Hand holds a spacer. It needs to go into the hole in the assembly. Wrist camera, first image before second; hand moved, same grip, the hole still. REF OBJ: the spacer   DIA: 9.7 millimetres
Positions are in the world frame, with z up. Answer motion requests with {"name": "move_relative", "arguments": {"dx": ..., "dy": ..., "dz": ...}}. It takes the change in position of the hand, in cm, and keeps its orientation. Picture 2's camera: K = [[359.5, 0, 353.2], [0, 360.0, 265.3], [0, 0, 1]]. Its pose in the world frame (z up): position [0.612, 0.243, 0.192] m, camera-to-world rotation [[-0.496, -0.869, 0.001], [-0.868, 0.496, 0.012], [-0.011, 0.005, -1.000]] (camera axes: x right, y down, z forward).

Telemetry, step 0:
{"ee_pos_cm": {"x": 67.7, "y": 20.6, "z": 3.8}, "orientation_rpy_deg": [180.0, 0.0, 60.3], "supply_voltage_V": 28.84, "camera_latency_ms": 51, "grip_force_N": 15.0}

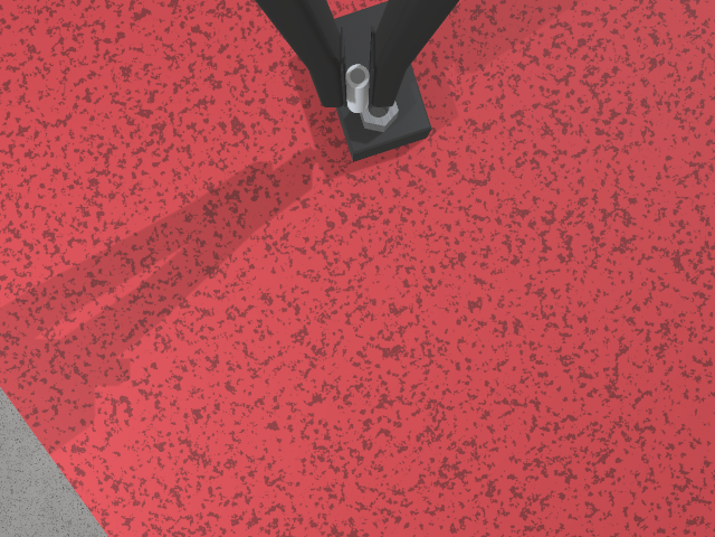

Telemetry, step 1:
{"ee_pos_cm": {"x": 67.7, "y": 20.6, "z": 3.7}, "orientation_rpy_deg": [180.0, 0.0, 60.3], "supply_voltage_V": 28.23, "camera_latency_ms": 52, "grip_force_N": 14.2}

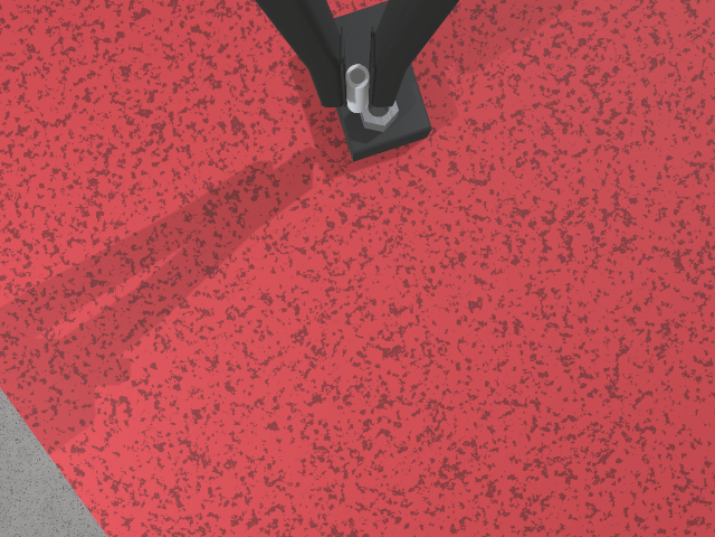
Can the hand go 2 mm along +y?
{"name": "move_relative", "arguments": {"dx": 0.0, "dy": 0.2, "dz": 0.0}}
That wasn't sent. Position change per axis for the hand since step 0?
{"x": 0.0, "y": 0.0, "z": -0.1}
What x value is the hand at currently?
67.7
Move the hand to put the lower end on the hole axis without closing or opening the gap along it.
{"name": "move_relative", "arguments": {"dx": -0.6, "dy": -0.8, "dz": 0.0}}
